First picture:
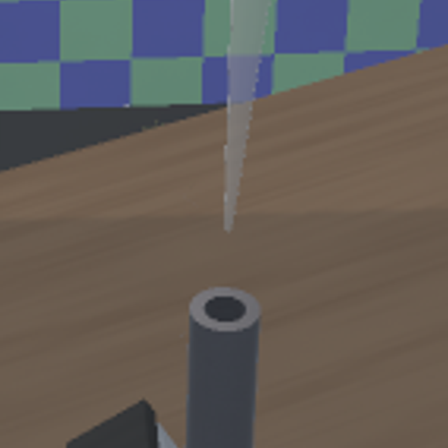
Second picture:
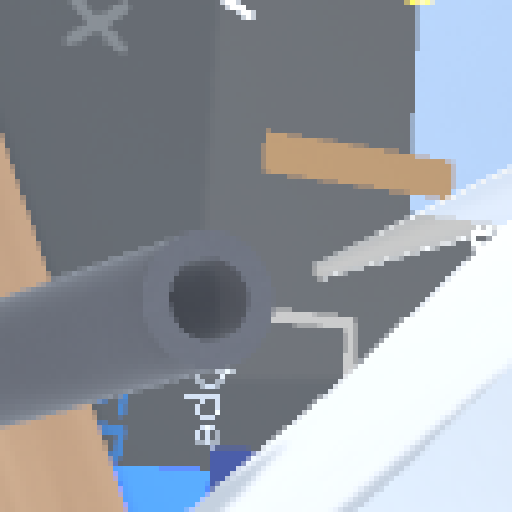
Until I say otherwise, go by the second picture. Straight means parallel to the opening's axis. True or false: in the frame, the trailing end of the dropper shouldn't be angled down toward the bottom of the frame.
False
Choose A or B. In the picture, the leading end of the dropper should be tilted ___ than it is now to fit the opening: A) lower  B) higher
B
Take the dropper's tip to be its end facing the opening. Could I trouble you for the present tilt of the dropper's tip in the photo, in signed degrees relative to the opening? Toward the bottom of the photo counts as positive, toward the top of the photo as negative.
+2.3°
